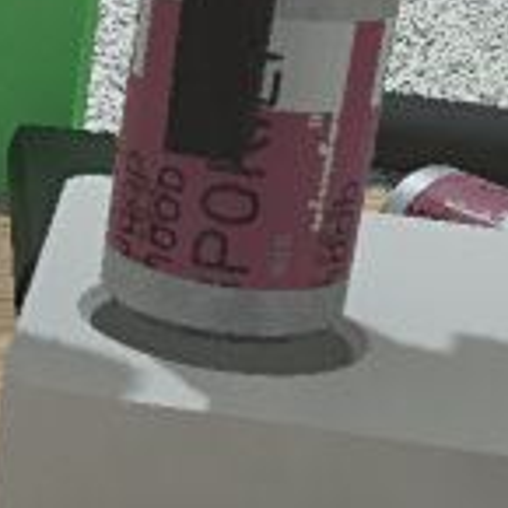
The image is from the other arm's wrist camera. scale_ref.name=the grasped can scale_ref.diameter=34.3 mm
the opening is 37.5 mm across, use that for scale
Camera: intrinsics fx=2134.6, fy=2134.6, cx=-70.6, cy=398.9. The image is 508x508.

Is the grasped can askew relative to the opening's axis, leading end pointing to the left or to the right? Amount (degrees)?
Left, 0.2°
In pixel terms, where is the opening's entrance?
(223, 322)
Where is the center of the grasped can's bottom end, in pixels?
(219, 305)
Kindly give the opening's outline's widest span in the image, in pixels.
266 px
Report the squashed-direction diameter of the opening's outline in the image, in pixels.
84 px
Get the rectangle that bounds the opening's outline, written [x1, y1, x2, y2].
[91, 278, 355, 370]
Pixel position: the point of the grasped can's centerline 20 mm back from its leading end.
(241, 169)
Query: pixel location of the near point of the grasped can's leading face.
(213, 340)
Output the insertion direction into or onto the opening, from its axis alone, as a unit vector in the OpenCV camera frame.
[-0.10, 0.93, 0.37]
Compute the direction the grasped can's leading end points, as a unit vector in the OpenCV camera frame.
[-0.10, 0.92, 0.37]
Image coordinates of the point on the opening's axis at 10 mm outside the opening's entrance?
(233, 254)
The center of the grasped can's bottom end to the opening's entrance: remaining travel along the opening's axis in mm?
2.5 mm
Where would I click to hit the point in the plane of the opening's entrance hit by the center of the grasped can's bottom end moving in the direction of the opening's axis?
(216, 322)
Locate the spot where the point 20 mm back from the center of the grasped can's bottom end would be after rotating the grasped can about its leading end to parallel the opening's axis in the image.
(240, 168)
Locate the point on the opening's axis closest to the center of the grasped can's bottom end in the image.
(225, 305)
